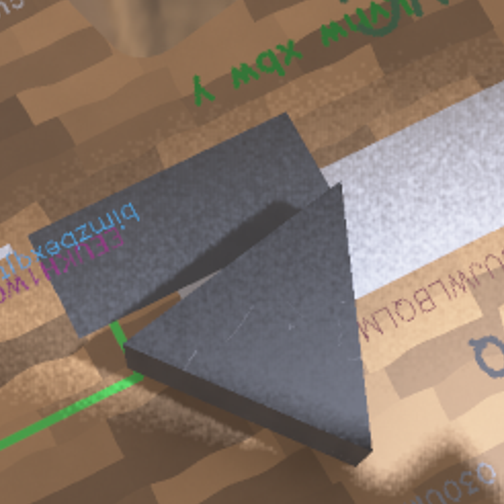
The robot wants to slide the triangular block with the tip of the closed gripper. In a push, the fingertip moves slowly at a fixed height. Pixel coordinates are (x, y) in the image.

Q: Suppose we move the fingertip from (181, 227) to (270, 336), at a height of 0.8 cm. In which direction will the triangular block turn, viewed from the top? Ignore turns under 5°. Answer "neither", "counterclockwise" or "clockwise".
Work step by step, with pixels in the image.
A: In the image, it goes mostly down.
The center of mass is at (274, 336). Projected to the push's height, it's at (272, 340).
The push's line passes through the center of mass.
Pushing down, through the center of mass, slides it with almost no turn.
Answer: neither
